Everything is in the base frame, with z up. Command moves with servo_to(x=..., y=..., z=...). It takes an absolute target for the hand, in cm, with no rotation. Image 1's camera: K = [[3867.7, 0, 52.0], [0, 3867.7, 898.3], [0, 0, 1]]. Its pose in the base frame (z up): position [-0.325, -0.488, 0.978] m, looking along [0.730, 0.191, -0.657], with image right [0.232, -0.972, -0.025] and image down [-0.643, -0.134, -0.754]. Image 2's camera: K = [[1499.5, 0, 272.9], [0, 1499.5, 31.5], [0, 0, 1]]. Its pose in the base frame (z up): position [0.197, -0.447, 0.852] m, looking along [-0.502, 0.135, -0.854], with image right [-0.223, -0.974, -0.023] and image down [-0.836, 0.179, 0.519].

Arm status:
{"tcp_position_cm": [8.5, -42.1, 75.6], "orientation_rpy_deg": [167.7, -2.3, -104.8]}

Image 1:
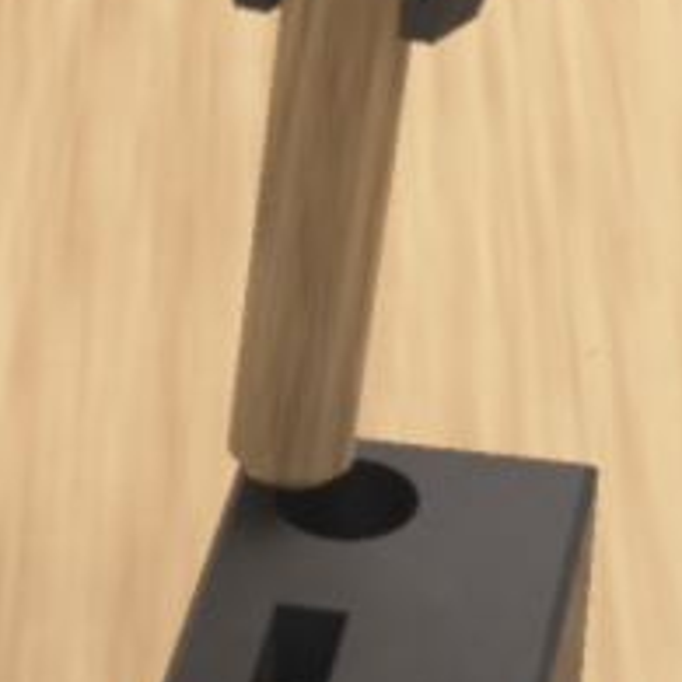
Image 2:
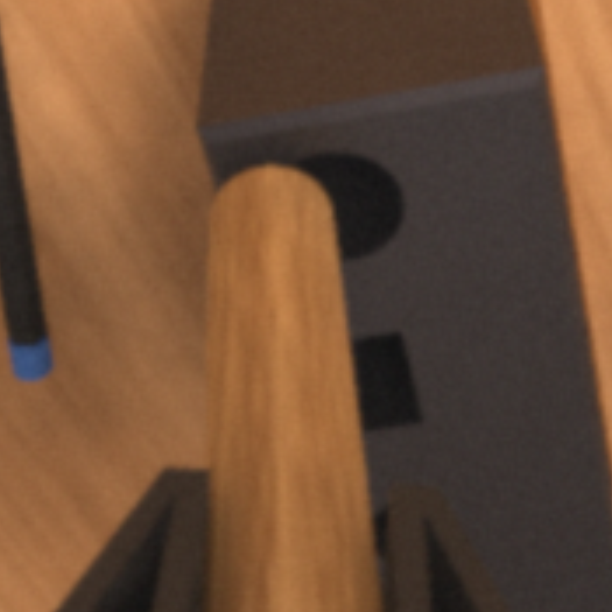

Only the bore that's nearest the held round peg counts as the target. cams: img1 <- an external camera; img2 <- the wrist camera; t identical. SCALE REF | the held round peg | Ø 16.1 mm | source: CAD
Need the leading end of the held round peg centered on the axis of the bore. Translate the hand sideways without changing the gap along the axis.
servo_to(x=8.2, y=-42.9, z=75.6)
